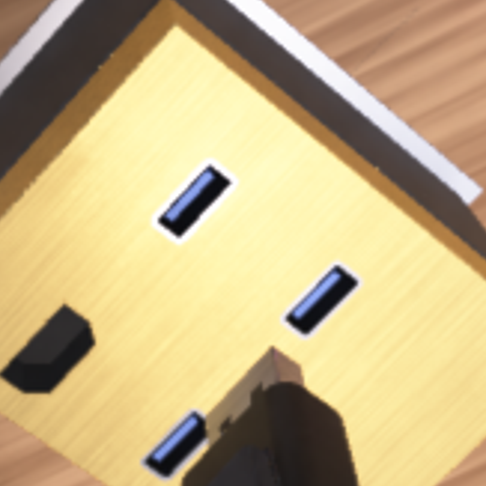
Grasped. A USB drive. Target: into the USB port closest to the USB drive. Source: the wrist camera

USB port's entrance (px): (194, 201)
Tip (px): (253, 390)
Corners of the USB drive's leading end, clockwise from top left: (271, 343), (302, 365), (234, 437), (204, 415)
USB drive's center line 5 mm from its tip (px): (256, 416)
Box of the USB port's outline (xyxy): [154, 161, 234, 240]
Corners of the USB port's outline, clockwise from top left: (209, 161), (234, 181), (179, 240), (154, 221)
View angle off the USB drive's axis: 33°
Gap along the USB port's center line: 52.3 mm
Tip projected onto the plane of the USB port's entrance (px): (200, 199)
